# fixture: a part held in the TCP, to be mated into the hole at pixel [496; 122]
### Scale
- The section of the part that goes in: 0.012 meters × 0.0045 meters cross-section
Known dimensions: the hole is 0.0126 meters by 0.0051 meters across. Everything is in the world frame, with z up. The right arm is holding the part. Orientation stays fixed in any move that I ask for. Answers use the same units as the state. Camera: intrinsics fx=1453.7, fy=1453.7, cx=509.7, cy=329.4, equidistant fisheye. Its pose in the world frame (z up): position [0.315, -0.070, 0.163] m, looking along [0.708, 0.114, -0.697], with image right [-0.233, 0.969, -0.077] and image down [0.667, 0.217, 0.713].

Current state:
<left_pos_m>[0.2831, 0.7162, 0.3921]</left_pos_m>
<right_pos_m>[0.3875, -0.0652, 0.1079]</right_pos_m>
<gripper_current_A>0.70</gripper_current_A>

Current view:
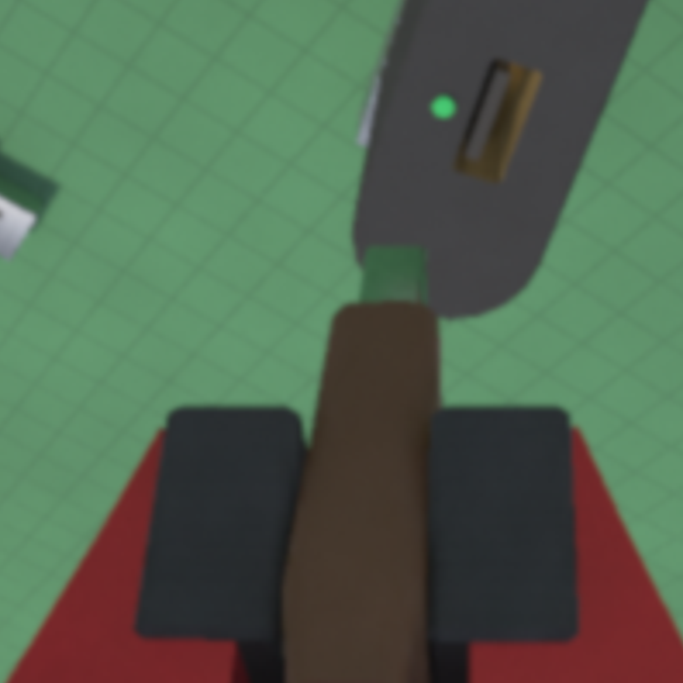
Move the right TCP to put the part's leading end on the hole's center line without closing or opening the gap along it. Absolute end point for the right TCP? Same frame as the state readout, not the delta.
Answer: [0.3844, -0.0583, 0.1069]

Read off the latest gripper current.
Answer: 0.70 A

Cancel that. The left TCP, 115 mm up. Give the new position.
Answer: [0.2831, 0.7162, 0.5071]
